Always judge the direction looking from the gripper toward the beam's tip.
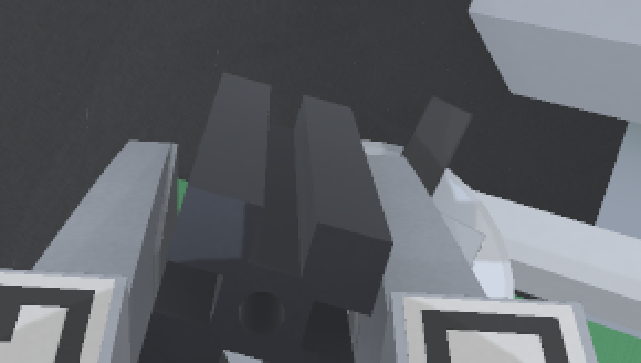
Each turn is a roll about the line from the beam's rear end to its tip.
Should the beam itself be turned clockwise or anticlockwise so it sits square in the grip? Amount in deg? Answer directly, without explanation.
Anticlockwise, 12.5°
